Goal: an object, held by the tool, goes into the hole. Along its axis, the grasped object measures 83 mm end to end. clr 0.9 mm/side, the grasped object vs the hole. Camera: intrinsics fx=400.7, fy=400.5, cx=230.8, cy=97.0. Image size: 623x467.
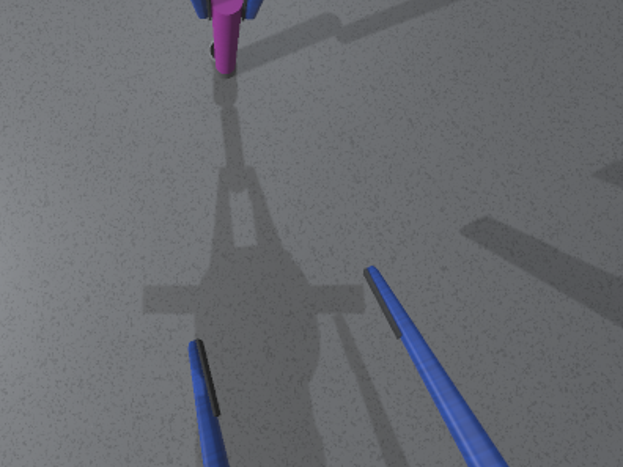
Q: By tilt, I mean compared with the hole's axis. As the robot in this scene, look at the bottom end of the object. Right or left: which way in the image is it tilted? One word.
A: left
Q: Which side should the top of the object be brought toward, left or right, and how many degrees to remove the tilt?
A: Left, 2.8°
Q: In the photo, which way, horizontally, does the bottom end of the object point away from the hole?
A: Left
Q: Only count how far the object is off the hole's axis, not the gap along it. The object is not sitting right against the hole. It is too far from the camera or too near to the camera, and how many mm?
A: Too near to the camera, by 9.5 mm.
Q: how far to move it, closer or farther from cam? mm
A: farther, 9.5 mm
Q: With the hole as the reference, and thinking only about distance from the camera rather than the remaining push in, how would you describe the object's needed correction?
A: Further from the camera
